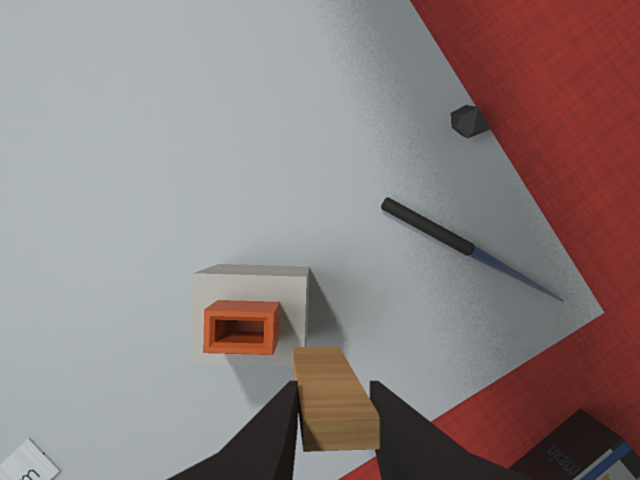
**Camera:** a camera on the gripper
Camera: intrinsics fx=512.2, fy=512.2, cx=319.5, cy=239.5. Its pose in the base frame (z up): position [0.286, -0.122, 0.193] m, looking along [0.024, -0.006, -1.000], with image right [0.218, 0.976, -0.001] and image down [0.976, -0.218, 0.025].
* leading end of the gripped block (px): [315, 356]
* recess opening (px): [238, 332]
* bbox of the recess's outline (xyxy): [213, 320, 263, 344]
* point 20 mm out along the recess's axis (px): [229, 344]
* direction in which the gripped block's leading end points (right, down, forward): [-0.09, -0.01, 1.00]
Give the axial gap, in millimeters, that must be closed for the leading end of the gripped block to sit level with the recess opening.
Unclear from nearly end-on: probably 0 to 14 mm. A side view would settle it.
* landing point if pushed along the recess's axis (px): [315, 353]
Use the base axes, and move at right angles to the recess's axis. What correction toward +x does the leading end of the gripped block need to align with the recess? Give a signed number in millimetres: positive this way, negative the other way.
-13.8
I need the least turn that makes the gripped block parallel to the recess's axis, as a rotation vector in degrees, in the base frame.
[5, 0, 0]
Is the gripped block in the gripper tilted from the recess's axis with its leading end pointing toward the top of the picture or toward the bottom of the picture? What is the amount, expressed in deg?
down, 1 degree
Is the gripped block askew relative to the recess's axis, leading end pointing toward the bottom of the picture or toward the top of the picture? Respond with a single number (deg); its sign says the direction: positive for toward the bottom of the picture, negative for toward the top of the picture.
1
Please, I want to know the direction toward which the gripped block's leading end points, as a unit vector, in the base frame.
[0.00, -0.09, -1.00]
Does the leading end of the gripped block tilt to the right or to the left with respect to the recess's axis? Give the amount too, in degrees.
left, 5 degrees
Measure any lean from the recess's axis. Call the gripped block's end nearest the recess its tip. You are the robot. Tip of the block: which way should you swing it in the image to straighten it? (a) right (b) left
a
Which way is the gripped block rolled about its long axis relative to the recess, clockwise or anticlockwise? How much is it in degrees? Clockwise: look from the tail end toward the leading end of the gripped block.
anticlockwise, 2 degrees
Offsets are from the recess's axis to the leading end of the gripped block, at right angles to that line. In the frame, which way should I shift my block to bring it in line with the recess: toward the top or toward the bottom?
top
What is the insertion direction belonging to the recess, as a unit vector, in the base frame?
[0.00, 0.00, -1.00]
